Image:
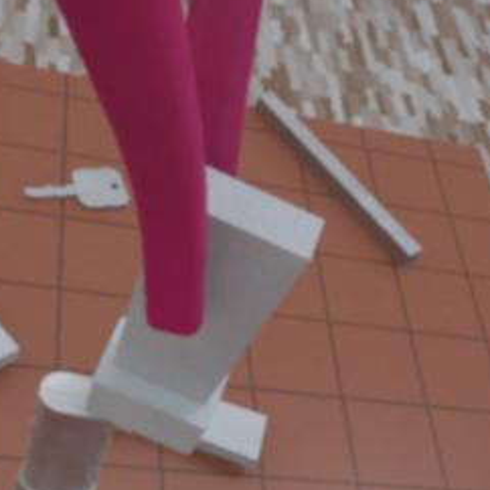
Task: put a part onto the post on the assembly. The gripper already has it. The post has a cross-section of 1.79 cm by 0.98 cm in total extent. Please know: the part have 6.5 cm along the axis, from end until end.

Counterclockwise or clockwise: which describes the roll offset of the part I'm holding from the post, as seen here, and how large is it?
Clockwise, 13.0°.
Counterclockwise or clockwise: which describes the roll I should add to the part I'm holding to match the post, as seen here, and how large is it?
Counterclockwise, 13.0°.
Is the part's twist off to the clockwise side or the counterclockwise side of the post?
clockwise
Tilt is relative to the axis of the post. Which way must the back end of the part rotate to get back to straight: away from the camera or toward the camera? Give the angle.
Away from the camera, 6.9°
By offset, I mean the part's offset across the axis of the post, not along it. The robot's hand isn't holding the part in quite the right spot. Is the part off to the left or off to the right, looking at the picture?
It's off to the right.
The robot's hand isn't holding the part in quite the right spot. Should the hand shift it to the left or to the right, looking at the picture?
It should shift it to the left.
